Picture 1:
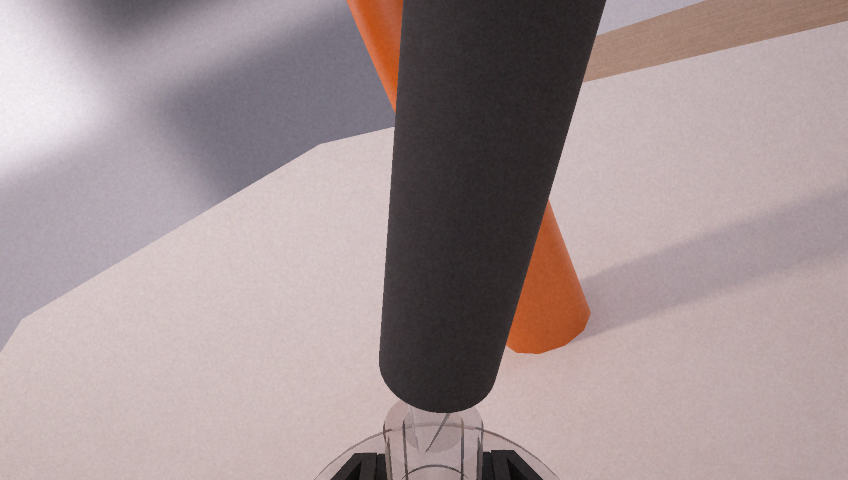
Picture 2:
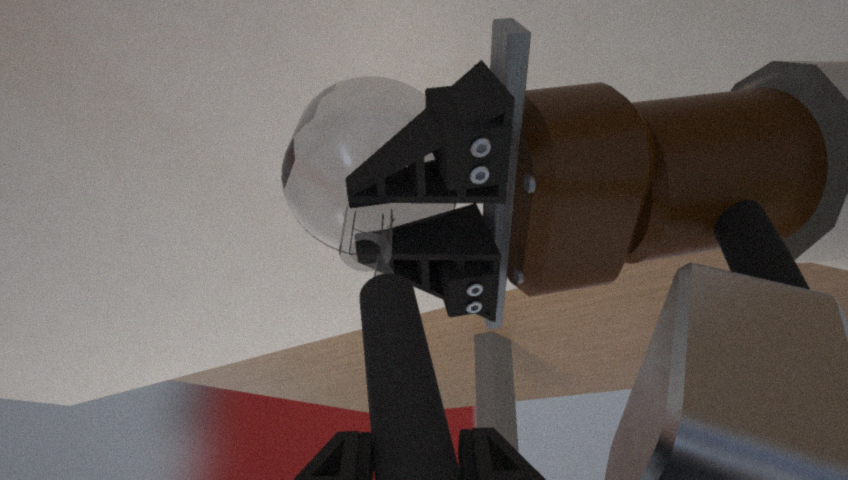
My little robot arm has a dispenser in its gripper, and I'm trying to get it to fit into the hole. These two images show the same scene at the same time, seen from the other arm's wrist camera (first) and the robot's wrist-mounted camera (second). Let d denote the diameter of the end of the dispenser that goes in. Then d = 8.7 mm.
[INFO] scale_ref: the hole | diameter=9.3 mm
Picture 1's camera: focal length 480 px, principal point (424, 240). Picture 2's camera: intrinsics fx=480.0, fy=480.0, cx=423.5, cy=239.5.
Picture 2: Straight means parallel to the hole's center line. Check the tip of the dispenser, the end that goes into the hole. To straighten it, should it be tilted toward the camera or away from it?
Toward the camera

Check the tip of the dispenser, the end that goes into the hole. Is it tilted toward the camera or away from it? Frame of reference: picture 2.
Away from it

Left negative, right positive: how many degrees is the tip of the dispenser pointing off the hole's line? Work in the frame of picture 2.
-7°

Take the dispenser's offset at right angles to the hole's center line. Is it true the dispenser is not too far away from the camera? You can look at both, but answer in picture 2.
No

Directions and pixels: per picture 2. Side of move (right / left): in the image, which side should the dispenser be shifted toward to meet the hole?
Left
